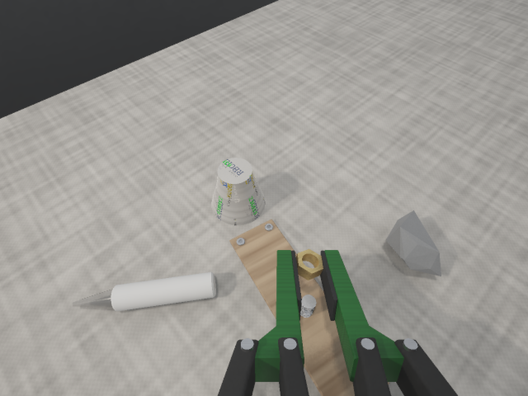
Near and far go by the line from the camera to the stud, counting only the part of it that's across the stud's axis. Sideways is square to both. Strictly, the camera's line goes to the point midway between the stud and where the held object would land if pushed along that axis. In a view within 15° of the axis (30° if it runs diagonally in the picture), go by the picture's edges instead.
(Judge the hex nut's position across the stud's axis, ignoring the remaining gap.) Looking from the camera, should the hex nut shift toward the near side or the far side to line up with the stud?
Near side

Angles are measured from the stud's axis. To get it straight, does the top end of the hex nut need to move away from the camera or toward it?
Toward

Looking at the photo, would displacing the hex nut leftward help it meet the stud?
No

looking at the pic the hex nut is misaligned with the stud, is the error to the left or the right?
to the left

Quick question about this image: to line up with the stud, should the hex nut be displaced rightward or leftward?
It should be displaced rightward.

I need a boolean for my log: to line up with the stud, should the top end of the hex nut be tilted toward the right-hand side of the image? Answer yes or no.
no
